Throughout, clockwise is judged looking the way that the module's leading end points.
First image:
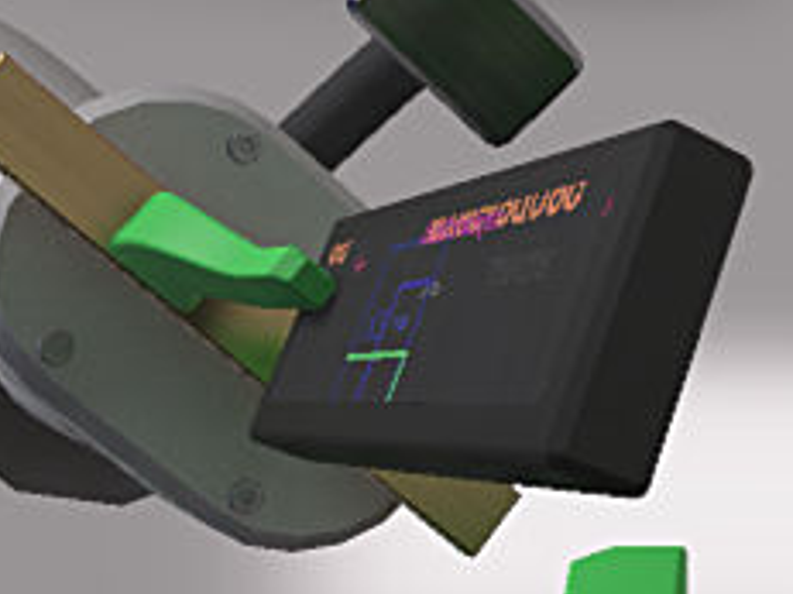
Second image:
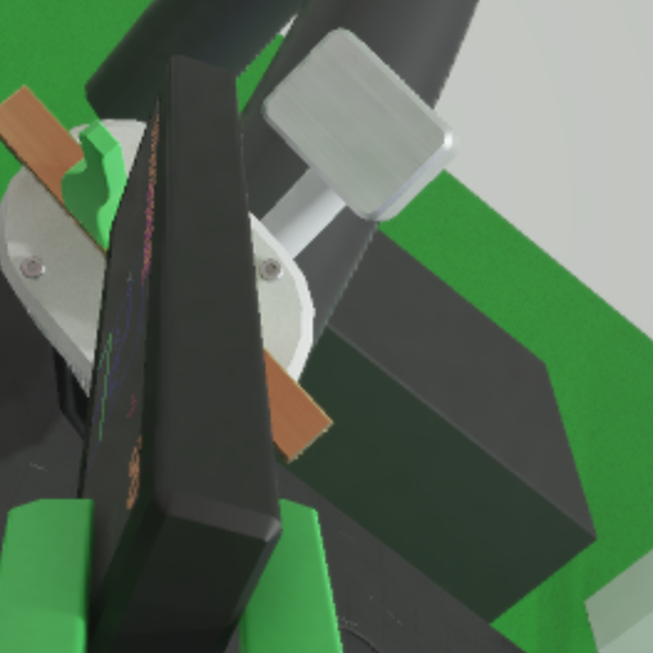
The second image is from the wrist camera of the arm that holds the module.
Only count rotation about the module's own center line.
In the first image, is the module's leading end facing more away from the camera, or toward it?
toward

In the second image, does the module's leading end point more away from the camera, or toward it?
away

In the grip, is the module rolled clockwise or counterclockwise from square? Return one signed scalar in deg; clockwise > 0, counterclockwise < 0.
18
